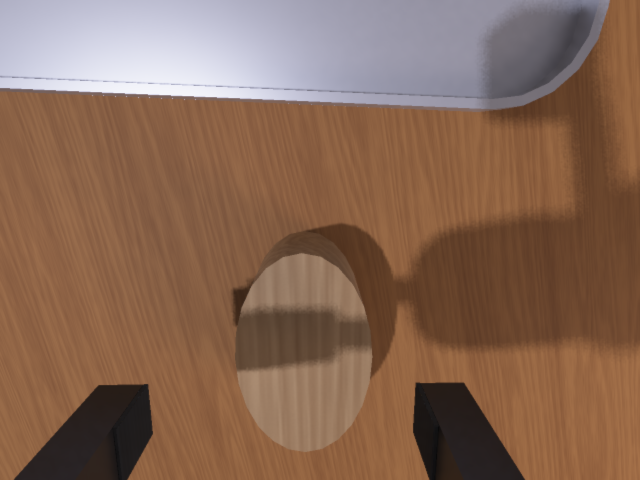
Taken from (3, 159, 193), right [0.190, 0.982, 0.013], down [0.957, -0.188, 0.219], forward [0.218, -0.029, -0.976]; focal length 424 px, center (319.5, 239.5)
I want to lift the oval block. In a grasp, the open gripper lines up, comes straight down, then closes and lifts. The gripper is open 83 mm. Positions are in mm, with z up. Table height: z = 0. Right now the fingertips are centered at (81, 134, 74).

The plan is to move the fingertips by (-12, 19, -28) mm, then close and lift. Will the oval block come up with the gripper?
No

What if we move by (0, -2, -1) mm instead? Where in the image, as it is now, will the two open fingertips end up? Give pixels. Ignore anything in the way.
(147, 407) and (408, 405)
